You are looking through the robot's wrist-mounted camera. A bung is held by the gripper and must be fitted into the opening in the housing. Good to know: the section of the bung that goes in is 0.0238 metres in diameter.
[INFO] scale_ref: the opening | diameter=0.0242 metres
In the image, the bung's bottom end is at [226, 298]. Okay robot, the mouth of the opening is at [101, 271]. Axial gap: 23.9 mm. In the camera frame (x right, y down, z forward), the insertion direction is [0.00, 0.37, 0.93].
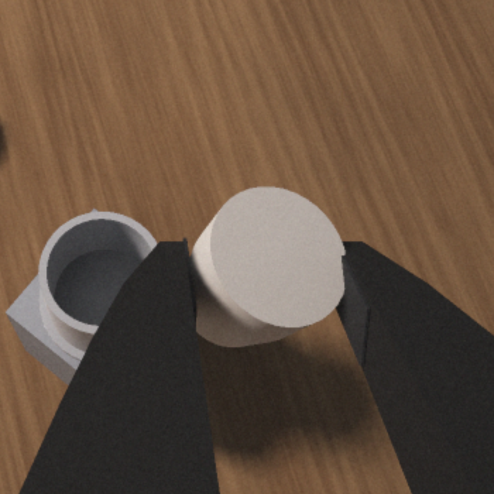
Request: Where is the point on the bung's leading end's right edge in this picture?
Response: [272, 302]

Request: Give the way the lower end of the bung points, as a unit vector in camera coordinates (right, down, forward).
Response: [-0.29, 0.43, 0.86]

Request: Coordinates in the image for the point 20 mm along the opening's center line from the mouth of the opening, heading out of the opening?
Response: [99, 244]

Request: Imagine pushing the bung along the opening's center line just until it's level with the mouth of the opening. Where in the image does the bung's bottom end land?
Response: [215, 324]

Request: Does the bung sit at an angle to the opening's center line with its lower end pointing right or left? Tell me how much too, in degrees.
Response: left, 17°

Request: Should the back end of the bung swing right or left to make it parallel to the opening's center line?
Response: left

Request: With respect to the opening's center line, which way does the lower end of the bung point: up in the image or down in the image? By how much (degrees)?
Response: down, 5°

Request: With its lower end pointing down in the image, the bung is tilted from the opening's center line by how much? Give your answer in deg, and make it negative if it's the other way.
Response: +5

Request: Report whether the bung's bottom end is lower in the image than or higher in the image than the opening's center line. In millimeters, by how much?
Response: lower, 11.8 mm
